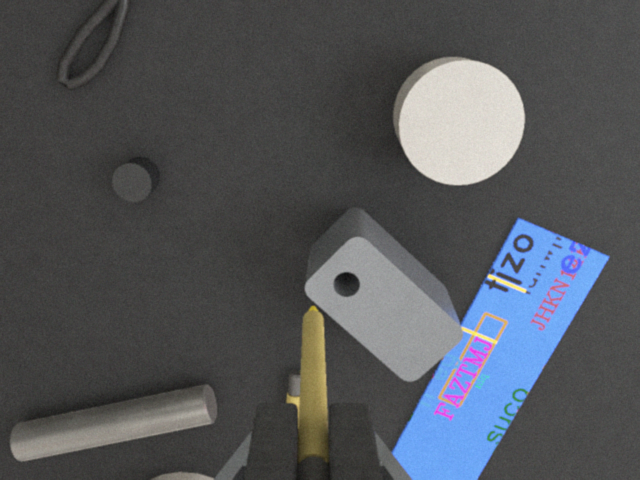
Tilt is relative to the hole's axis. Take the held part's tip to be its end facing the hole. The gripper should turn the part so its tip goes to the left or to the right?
So the tip goes to the right.
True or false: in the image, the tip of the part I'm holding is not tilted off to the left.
False
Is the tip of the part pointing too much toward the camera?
No
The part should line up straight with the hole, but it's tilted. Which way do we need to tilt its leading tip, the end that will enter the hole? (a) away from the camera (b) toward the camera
b
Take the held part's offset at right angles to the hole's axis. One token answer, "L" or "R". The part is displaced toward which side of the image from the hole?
L
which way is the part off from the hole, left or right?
left
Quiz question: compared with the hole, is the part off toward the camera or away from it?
Away from it
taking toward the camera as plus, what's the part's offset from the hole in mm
-1 mm
